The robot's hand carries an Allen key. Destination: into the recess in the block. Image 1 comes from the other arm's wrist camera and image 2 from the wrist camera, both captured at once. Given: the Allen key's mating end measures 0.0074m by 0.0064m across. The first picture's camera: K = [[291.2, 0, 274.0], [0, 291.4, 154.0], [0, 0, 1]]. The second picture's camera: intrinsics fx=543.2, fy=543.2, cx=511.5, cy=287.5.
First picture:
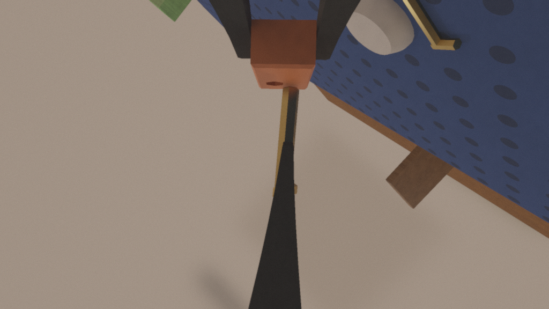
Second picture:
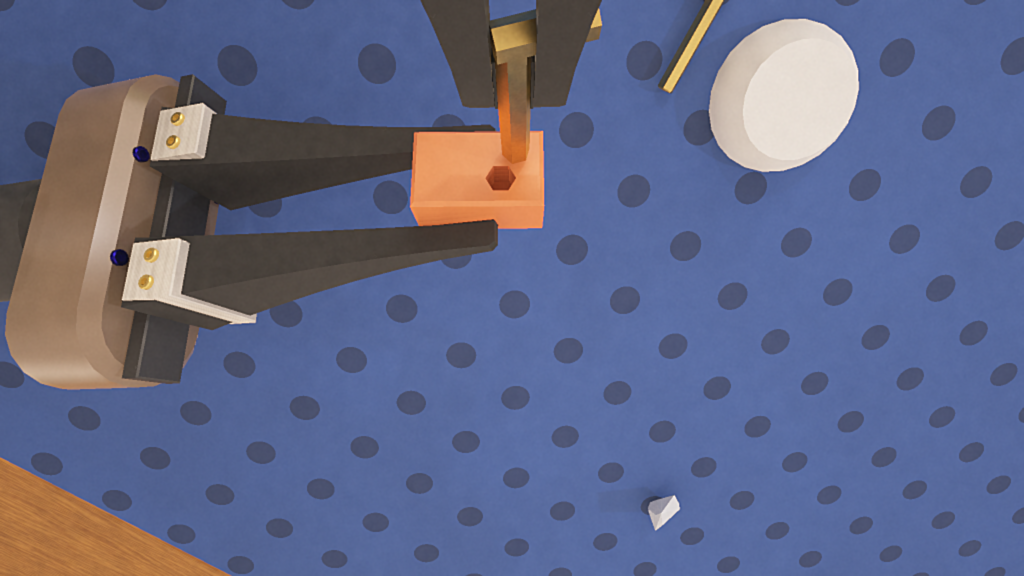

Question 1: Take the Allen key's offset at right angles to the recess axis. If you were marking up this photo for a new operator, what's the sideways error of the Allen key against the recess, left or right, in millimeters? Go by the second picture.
Right, 4.2 mm
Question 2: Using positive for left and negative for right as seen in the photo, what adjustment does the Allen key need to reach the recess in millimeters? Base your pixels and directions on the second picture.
+4.2 mm
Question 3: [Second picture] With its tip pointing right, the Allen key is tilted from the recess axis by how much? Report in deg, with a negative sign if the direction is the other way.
0.5
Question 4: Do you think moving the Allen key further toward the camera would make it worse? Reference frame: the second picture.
No
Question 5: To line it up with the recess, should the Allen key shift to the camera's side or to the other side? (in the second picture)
the camera's side
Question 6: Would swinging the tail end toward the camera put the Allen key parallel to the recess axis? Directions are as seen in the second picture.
no
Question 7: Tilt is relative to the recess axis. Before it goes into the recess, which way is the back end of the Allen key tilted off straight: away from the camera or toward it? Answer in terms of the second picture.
The back end is tilted 3.4° toward the camera.
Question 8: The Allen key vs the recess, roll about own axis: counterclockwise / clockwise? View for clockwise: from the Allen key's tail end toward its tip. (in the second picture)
counterclockwise
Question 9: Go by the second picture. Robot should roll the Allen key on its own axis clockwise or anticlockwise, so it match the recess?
clockwise
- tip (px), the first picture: (291, 88)
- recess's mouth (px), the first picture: (274, 83)
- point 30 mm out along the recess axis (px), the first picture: (272, 155)
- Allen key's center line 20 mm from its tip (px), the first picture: (287, 134)
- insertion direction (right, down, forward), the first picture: [0.03, -1.00, -0.01]
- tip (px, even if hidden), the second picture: (515, 152)
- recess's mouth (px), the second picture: (500, 178)
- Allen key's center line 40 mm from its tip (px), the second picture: (512, 54)
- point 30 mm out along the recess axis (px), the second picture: (495, 109)
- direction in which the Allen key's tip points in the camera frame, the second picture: [0.02, 0.22, 0.98]
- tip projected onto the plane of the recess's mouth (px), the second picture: (515, 153)
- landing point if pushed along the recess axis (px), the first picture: (291, 86)
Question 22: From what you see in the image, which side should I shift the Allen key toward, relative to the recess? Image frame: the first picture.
The left
